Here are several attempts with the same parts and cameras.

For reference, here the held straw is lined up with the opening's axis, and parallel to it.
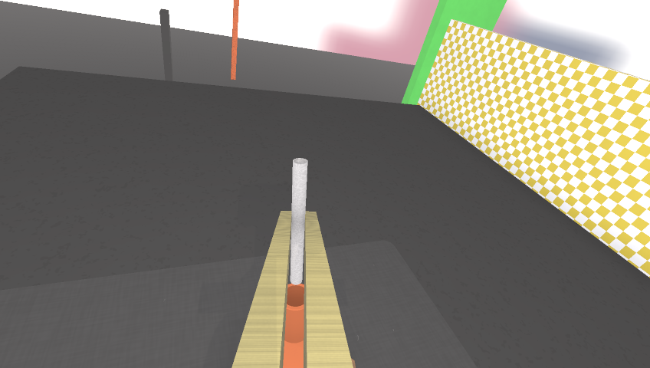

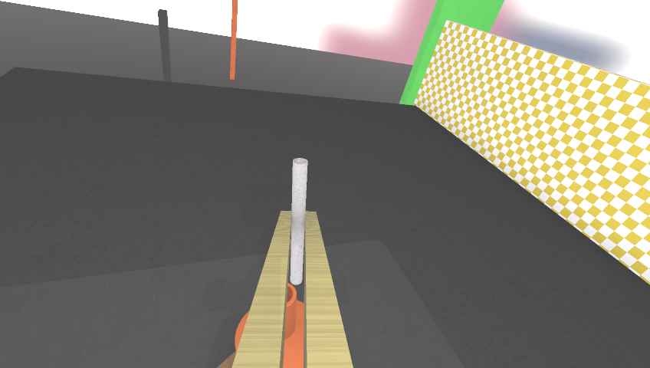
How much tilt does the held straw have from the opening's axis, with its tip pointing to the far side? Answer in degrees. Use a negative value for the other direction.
0.0

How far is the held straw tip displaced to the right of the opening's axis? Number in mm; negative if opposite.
+10
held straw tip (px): [296, 280]
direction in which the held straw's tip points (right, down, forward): [-0.07, 0.88, 0.47]

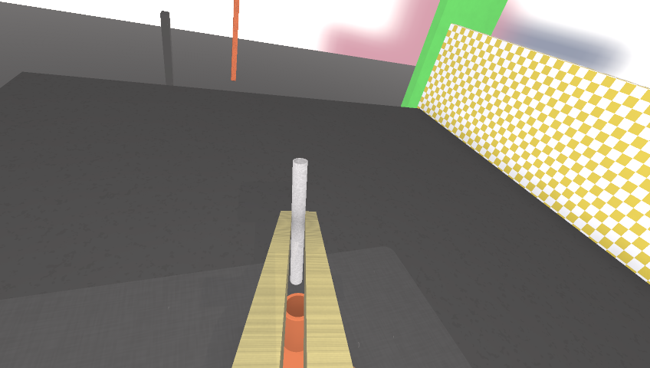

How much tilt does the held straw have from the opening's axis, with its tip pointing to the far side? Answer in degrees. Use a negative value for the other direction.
0.0

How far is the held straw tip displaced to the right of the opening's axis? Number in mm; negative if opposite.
-2
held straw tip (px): [296, 280]
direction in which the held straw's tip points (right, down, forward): [-0.07, 0.88, 0.47]

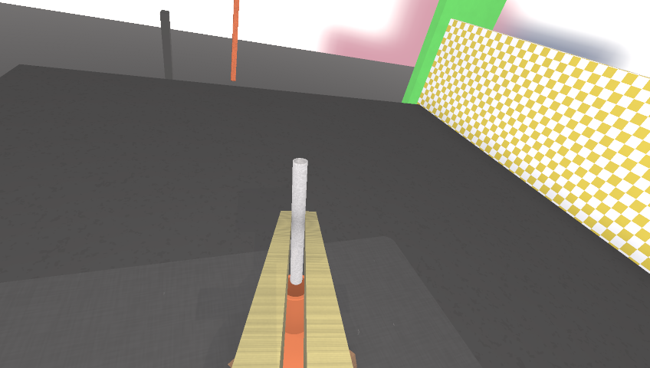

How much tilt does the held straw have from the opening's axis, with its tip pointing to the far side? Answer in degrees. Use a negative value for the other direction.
+0.4

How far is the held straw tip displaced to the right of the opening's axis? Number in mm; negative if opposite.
0
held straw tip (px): [296, 280]
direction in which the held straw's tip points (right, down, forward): [-0.07, 0.88, 0.47]

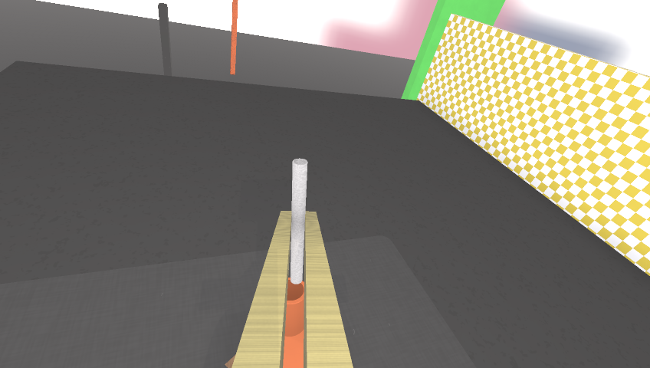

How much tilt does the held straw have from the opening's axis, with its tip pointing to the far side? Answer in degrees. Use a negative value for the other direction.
-0.1

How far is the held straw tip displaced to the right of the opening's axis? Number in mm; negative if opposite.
+3
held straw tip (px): [296, 279]
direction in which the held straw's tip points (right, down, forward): [-0.07, 0.87, 0.49]

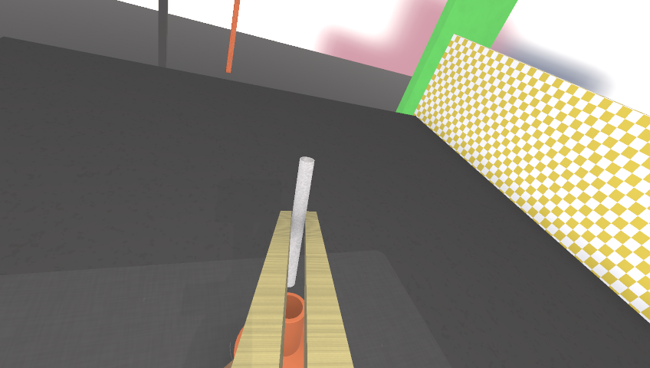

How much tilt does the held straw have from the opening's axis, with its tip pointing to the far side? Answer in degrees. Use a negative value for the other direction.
-3.2

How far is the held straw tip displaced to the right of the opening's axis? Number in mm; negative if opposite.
-2
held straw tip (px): [288, 282]
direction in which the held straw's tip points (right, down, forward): [-0.16, 0.90, 0.41]

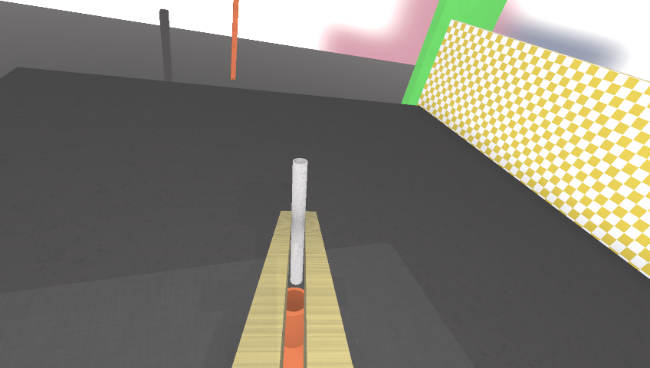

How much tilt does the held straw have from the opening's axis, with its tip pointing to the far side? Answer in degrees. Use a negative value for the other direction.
0.0

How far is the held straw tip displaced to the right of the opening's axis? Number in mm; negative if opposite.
+1
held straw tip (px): [296, 280]
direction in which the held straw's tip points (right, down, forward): [-0.07, 0.88, 0.48]

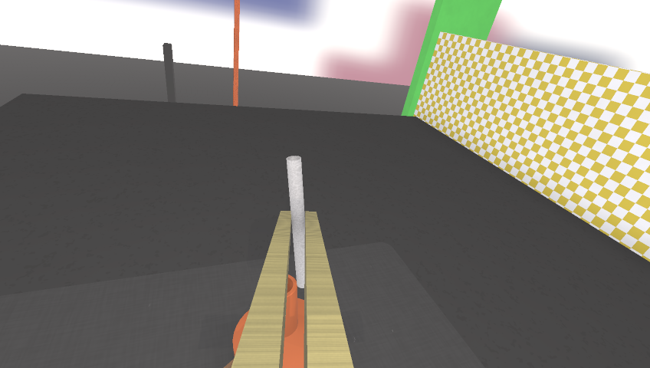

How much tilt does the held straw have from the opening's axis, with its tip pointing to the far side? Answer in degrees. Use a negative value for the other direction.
0.0

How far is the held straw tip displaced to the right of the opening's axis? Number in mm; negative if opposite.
+14
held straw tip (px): [302, 283]
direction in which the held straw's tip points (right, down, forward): [0.03, 0.91, 0.41]
